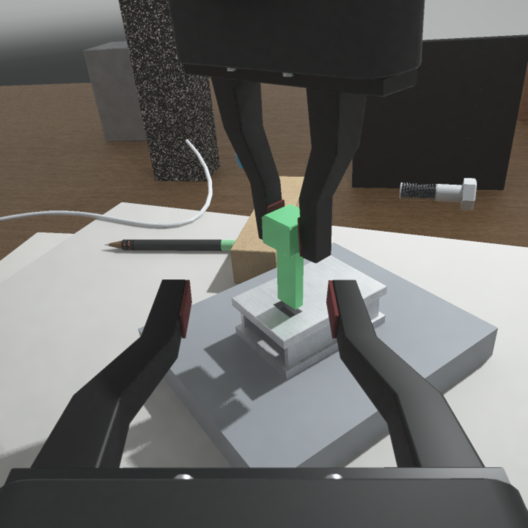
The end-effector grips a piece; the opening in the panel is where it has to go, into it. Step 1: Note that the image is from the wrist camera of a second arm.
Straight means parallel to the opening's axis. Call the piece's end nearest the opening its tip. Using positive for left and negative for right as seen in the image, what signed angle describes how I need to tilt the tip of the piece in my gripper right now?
-2.7°

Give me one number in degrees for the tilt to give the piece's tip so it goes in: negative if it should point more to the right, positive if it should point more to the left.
-2.7°

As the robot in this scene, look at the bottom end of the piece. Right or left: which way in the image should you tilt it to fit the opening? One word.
right

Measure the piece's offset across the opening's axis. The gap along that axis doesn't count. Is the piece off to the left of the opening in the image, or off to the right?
It's off to the right.

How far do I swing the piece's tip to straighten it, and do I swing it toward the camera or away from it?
1.6°, toward the camera

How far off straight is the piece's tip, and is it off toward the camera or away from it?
1.6°, away from the camera

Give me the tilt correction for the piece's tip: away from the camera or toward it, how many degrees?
Toward the camera, 1.6°

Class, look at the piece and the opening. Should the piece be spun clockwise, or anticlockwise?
clockwise
